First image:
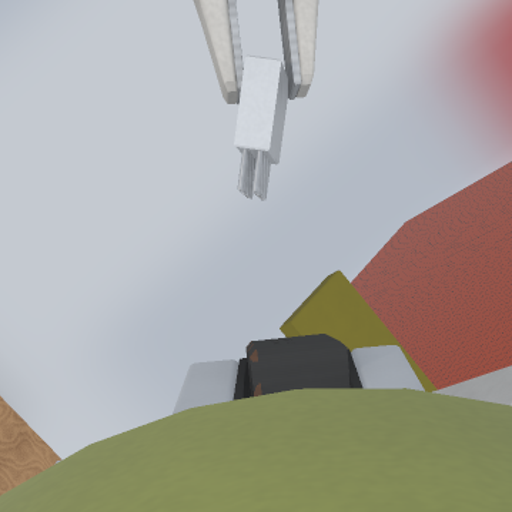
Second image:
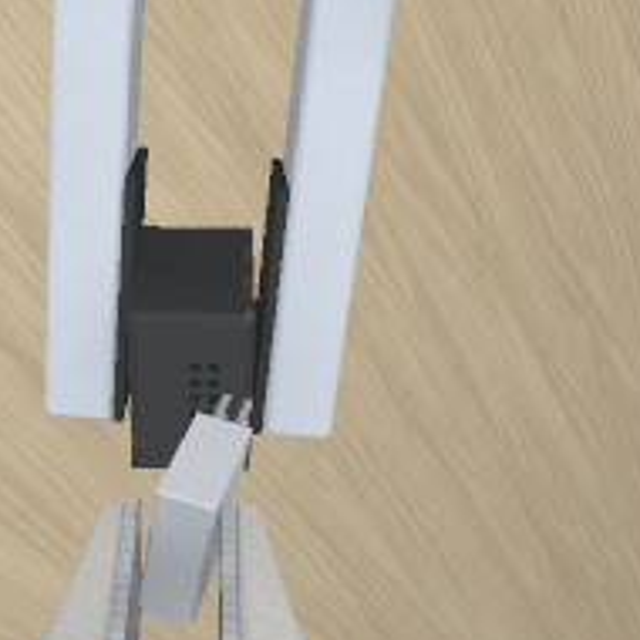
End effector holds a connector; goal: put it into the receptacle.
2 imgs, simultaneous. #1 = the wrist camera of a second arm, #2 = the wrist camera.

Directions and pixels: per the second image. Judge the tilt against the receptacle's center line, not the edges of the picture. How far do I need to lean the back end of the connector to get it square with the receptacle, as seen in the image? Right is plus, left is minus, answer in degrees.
14°

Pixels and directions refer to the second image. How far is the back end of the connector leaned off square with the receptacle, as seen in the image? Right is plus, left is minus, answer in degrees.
-14°

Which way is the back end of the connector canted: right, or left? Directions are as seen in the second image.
It's canted left.

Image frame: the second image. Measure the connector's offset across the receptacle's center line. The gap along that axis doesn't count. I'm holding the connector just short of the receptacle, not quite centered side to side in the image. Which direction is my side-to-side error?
Rightward.

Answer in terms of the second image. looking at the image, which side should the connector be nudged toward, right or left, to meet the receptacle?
left

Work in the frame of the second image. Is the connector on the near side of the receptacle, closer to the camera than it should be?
Yes

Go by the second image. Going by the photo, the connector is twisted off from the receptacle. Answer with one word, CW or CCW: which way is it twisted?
CW

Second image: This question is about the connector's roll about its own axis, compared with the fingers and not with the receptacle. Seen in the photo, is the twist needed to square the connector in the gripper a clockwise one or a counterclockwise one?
It's a counterclockwise twist.

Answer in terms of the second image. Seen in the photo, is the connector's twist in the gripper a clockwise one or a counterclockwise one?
It's a clockwise twist.
